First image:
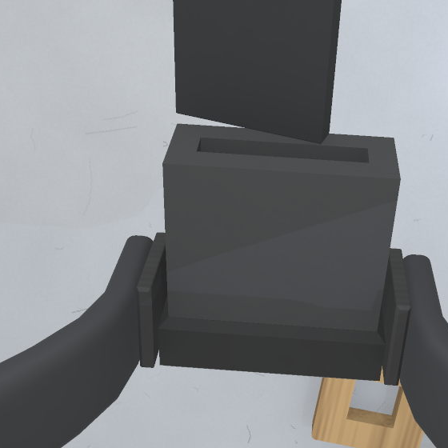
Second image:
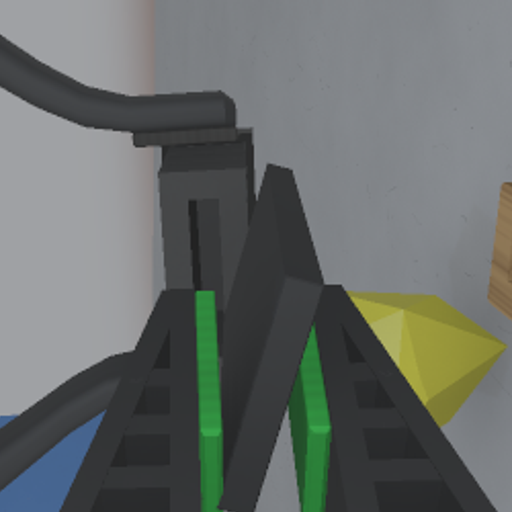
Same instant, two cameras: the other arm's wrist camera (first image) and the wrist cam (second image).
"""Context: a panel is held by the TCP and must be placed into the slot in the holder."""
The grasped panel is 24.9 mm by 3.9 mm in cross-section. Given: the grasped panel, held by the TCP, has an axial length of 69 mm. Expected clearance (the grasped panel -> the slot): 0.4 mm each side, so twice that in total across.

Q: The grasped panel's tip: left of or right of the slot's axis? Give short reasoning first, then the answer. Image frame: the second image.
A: Tip at (257, 243), slot at (207, 280)
Gap along the axis ≈ 0.2 mm
Pushed straight in, it lands at (257, 243)
Its miss has a component of 48.8 px right
Scale that way ≈ 6.4 px/mm
Offset = 48.8 / 6.4 = 7.6 mm
Answer: Right

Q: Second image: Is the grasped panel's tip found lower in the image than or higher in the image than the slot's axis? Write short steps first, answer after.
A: Tip at (257, 243), slot at (207, 280)
Gap along the axis ≈ 0.2 mm
Pushed straight in, it lands at (257, 243)
Its miss has a component of 37.3 px up in the image
Scale that way ≈ 6.24 px/mm
Offset = 37.3 / 6.24 = 6.0 mm
Answer: Higher

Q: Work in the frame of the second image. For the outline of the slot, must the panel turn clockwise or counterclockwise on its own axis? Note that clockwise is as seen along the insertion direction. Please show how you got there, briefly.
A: Across its tip, its midline runs from (245, 240) to (269, 247)
Matched to the slot, that would run from (244, 244) to (269, 243)
So it's rolled about 18° clockwise
Answer: Counterclockwise

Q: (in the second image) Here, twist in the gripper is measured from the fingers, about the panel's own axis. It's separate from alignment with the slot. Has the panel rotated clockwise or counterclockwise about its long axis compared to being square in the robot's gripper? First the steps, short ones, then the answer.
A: Across its tip, its midline runs from (245, 240) to (269, 247)
Square in the fingers, that would run from (244, 244) to (269, 243)
So it's rolled about 16° clockwise
Answer: Clockwise
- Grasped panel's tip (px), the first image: (251, 123)
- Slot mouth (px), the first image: (283, 149)
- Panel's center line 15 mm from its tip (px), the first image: (254, 32)
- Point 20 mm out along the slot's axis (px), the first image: (290, 19)
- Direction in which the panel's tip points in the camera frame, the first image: [-0.04, 0.83, 0.56]
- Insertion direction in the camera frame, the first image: [-0.04, 0.83, 0.56]
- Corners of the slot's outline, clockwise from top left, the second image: (187, 199), (218, 198), (226, 357), (197, 358)
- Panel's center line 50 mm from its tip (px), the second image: (263, 341)
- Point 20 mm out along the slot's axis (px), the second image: (204, 316)
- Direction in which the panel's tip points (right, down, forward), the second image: [0.05, -0.33, 0.94]
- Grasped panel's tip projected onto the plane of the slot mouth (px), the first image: (251, 124)

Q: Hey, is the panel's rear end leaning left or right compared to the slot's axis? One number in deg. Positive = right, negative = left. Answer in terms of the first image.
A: 0
